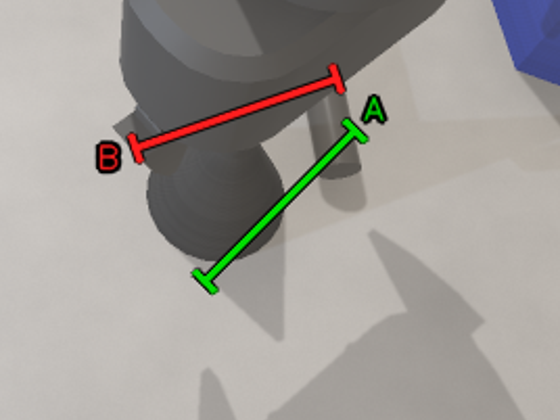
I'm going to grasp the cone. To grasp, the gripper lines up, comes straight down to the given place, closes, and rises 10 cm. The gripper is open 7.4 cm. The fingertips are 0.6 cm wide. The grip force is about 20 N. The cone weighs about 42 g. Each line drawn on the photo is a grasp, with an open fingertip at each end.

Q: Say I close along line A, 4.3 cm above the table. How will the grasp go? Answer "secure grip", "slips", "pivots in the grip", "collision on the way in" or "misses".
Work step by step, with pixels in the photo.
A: Open fingertips: (204, 281) and (354, 130)
Way in: clear.
Between the pads: nothing. They close 1.3 cm to the side of it.
Answer: misses
